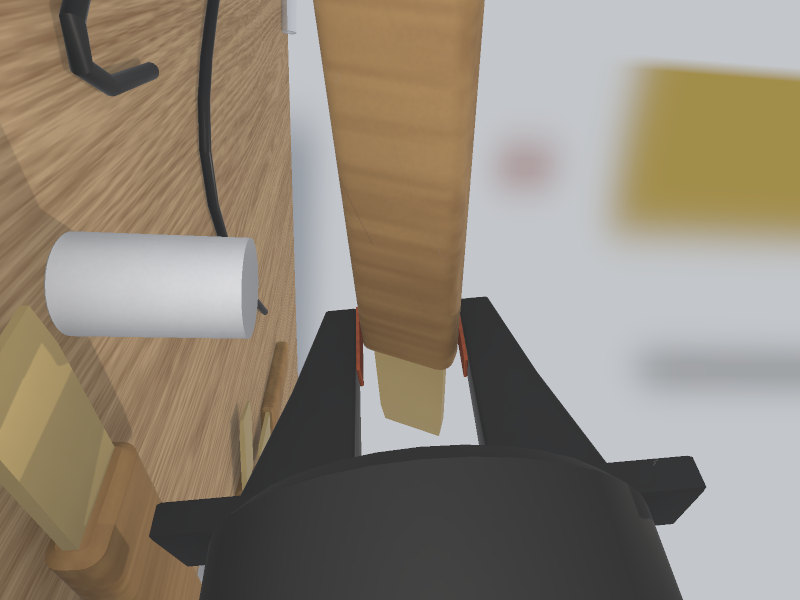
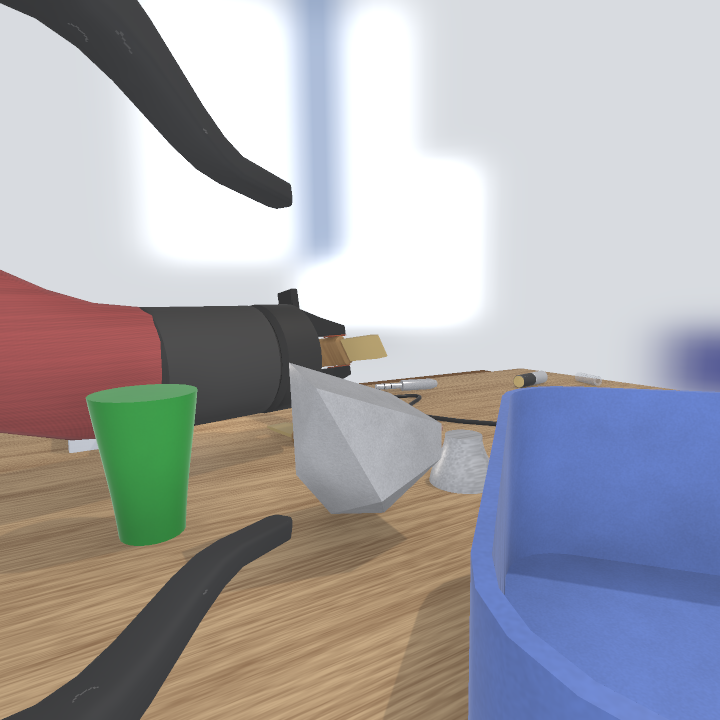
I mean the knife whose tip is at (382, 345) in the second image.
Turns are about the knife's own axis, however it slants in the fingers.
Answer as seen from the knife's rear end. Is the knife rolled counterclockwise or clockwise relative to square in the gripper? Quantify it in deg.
clockwise, 25.0°
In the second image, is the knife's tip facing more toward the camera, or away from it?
toward
